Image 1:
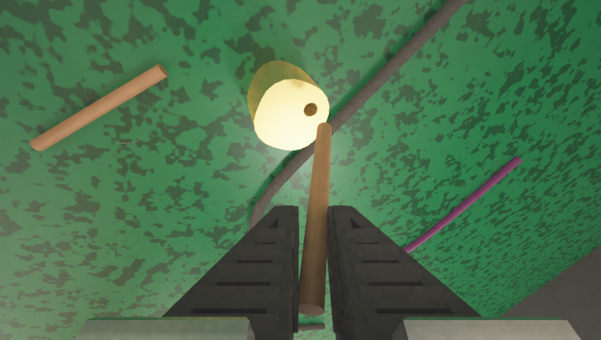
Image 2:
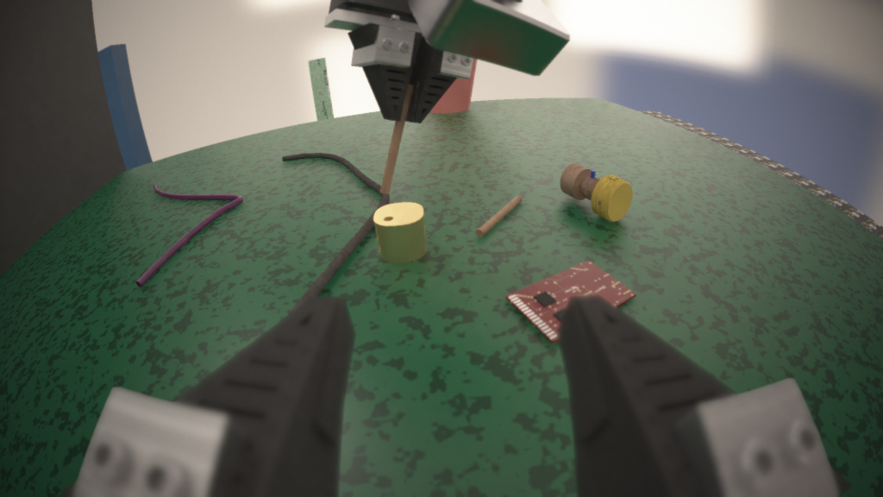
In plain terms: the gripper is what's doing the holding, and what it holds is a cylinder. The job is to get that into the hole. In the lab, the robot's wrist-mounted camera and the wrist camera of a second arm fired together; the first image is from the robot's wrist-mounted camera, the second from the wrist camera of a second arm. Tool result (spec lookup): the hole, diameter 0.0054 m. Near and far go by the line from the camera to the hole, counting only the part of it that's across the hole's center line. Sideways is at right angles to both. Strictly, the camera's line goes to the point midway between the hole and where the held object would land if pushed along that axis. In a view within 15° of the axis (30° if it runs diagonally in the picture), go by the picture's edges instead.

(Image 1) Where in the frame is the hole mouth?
[310, 109]
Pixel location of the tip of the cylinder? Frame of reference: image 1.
[324, 128]
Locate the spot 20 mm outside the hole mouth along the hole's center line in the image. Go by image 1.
[329, 136]
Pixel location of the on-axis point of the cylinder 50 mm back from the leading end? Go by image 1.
[313, 273]
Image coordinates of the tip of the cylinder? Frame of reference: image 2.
[384, 193]
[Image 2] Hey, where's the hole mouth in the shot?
[388, 218]
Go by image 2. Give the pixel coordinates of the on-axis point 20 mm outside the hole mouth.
[383, 183]
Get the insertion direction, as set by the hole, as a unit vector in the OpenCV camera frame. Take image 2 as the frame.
[0.06, 0.85, 0.53]
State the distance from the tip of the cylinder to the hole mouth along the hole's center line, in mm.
15.0 mm
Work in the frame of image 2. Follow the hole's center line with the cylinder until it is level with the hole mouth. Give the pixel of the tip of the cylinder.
[388, 218]
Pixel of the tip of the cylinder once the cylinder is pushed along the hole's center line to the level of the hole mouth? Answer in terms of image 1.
[310, 109]
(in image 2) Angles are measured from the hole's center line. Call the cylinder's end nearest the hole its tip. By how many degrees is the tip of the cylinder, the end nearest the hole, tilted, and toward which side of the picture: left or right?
19° to the left
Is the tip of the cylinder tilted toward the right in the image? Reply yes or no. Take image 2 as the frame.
no
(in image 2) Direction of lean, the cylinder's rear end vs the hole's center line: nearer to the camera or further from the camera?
further
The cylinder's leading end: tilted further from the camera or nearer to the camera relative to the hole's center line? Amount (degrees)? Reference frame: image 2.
nearer, 11°
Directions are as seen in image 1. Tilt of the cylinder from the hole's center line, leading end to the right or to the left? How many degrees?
right, 20°
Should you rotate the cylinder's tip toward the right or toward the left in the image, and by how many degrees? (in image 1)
Toward the left, 20°
